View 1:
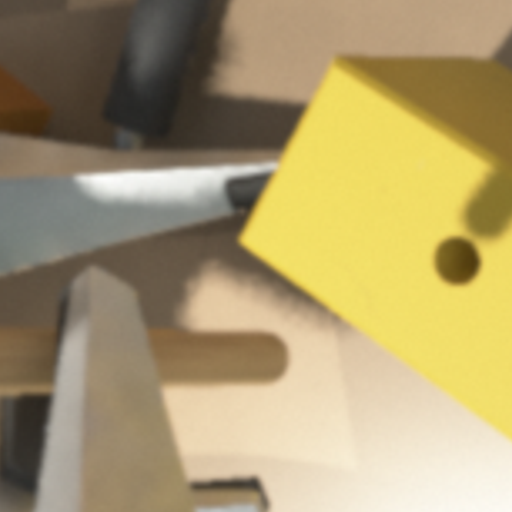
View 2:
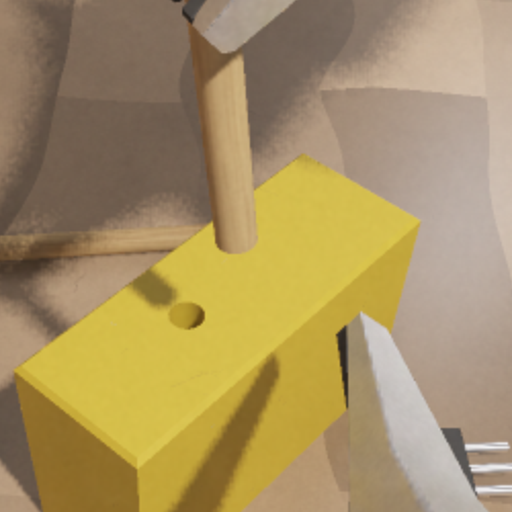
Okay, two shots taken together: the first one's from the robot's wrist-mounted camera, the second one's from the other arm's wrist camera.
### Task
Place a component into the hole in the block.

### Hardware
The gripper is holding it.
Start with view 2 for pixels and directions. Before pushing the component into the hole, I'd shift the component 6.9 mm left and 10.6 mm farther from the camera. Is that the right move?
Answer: Not yet. Swing the component's tail end 7° right and 2° closer to the camera, pivoting on its tip. Then make that move, and guide it straight in.
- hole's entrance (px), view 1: x=456, y=261
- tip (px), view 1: x=265, y=358
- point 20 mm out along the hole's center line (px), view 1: x=376, y=277
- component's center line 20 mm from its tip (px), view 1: x=163, y=359
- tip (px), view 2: x=236, y=239
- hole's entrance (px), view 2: x=186, y=315
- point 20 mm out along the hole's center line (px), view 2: x=188, y=223
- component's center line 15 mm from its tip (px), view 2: x=226, y=146
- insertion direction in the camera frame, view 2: [-0.02, 0.60, 0.80]
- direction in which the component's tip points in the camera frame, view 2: [0.10, 0.63, 0.77]
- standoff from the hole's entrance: 27.2 mm
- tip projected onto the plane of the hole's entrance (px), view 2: x=227, y=367
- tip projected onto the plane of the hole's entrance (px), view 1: x=384, y=327
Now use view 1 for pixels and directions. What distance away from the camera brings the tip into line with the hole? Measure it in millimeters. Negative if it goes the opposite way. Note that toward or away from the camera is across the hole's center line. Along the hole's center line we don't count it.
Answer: -11.3
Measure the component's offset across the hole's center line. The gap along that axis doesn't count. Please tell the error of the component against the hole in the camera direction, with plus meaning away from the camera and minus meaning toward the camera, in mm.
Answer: +11.3 mm
